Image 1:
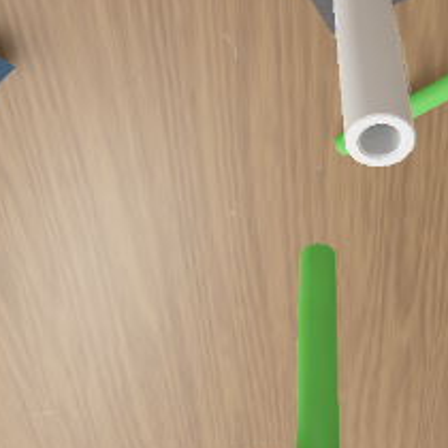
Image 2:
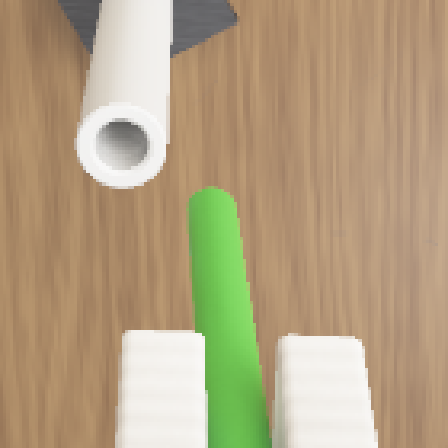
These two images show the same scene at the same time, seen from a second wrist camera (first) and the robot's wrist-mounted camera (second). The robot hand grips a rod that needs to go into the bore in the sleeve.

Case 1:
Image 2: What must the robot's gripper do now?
Move the rod 0.0126 m left and 0.0045 m farther from the camera. Then slide it straight in.
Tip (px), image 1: [318, 255]
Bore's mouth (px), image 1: [380, 141]
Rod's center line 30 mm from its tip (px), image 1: [317, 409]
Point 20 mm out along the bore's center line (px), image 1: [390, 214]
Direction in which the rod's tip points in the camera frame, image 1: [0.09, -0.67, 0.73]
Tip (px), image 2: [211, 210]
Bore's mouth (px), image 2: [121, 147]
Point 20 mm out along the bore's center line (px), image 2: [113, 213]
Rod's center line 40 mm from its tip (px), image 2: [232, 400]
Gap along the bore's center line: 0.0262 m
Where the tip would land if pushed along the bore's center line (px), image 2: [207, 123]
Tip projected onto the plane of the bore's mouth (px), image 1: [314, 157]
